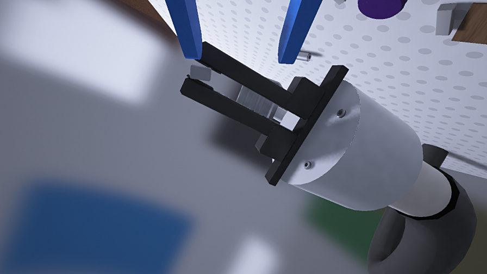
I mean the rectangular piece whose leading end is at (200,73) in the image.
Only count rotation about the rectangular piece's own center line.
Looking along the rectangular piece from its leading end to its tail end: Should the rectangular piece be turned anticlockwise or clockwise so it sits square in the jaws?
Clockwise
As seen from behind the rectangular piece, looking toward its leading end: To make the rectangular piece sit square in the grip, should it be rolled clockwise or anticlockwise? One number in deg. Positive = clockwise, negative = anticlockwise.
-19
